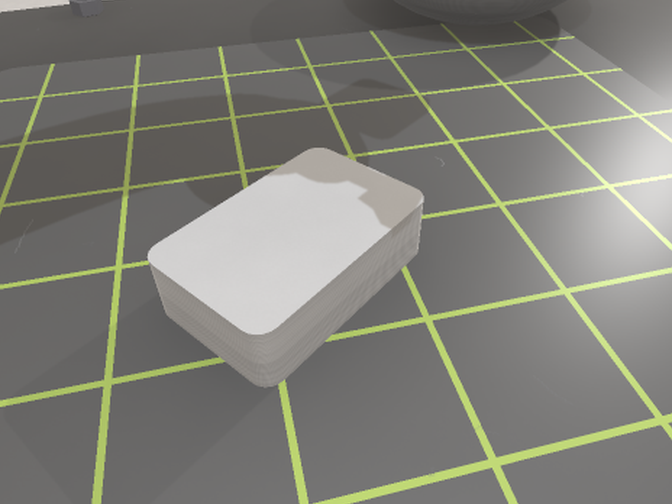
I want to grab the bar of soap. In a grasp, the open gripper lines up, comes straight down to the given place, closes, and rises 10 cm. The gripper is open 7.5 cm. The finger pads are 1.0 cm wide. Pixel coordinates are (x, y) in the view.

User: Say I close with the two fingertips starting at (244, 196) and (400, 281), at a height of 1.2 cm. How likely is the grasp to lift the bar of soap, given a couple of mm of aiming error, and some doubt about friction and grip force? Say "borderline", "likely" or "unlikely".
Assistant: likely
